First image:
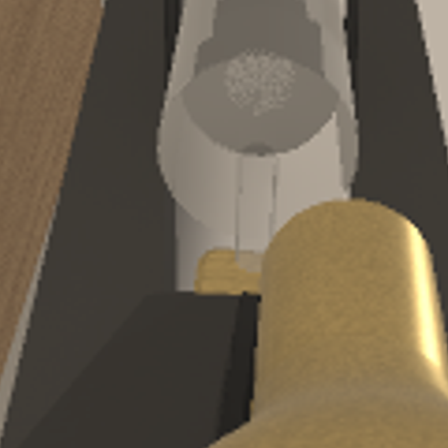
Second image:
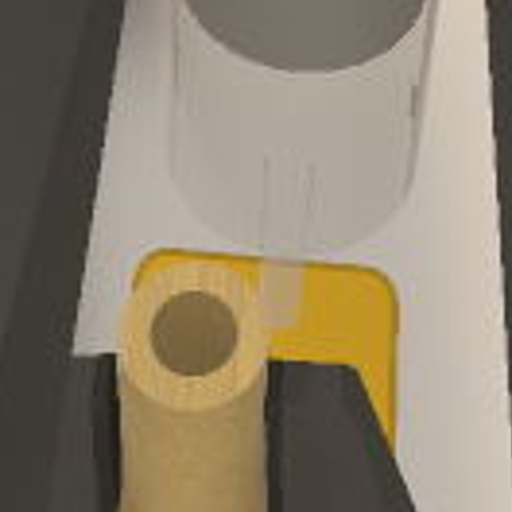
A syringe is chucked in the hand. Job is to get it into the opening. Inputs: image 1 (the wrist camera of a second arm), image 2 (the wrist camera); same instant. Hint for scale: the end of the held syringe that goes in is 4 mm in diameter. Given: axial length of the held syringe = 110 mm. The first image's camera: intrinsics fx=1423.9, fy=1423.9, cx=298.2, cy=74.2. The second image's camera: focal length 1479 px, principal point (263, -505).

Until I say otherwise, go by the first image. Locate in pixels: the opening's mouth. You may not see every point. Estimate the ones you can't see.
(346, 277)
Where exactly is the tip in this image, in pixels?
(254, 255)
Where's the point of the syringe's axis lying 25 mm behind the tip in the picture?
(258, 136)
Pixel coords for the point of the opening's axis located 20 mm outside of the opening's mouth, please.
(340, 171)
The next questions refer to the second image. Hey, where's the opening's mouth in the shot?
(193, 332)
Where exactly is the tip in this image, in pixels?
(278, 311)
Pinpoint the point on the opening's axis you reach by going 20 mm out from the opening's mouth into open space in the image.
(194, 187)
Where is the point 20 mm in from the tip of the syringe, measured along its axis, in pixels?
(290, 154)
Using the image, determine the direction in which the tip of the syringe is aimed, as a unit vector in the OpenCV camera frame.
[-0.04, 0.88, 0.48]
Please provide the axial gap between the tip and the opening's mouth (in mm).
8
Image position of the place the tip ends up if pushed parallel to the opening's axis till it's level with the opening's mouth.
(276, 366)
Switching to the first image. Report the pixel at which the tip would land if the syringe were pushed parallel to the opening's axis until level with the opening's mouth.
(251, 302)
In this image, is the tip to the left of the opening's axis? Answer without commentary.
yes
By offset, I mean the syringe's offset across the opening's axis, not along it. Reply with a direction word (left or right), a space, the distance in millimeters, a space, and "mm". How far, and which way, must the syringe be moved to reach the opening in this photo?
right 7 mm
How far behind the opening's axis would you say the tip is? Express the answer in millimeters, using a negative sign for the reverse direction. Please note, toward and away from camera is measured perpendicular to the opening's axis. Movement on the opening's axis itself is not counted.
2
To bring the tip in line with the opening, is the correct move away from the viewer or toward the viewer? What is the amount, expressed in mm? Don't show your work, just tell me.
2 mm toward
